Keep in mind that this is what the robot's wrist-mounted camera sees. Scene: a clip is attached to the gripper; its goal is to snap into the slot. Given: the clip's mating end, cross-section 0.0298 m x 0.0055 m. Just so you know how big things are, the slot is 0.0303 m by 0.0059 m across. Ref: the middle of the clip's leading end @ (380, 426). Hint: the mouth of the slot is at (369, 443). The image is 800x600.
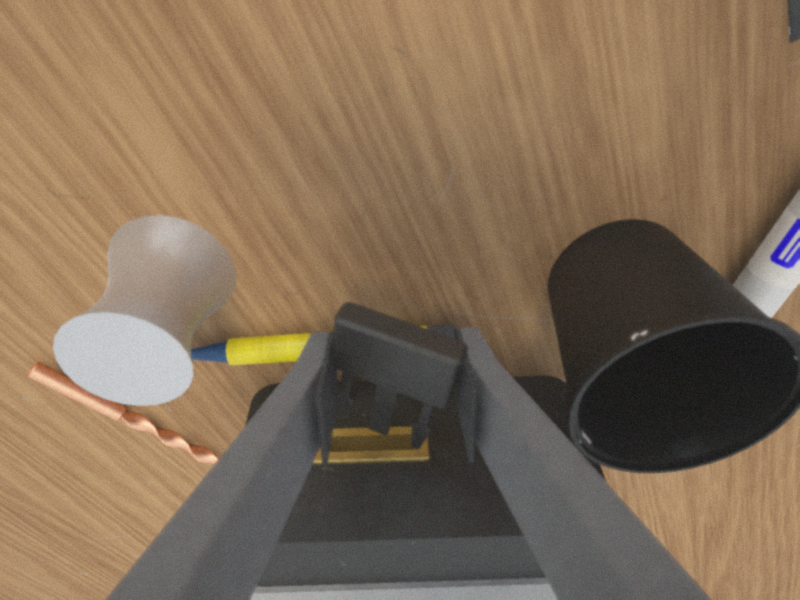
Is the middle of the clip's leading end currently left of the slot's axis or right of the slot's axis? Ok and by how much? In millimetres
3.8 mm right
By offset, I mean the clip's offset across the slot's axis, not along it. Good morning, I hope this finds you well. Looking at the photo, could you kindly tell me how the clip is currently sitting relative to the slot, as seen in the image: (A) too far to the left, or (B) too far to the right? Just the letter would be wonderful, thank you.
B
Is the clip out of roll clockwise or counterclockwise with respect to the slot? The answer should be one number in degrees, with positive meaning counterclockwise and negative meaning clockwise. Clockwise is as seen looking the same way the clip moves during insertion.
-20
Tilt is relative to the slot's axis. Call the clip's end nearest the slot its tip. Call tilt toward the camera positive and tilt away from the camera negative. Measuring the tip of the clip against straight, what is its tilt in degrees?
-6°
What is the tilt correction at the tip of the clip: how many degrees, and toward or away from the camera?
6° toward the camera
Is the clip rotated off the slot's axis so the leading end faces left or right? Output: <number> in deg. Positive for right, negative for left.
-8
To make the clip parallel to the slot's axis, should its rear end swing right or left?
left
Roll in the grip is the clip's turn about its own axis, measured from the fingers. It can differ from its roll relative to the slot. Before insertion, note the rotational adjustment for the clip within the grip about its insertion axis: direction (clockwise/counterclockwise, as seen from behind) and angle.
Counterclockwise, 21°
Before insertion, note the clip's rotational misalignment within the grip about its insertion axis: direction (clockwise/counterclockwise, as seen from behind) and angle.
Clockwise, 21°
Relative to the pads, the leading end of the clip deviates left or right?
left
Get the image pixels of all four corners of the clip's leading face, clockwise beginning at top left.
(343, 404), (424, 435), (419, 449), (336, 417)
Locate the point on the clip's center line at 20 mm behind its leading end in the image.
(389, 387)
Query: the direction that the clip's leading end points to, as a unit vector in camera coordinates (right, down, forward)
[-0.14, 0.71, 0.69]
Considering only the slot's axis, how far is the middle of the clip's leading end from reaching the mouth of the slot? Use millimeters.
7.9 mm
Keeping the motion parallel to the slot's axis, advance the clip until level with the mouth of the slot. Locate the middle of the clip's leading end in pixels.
(381, 442)
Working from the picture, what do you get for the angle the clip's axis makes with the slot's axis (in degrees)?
10
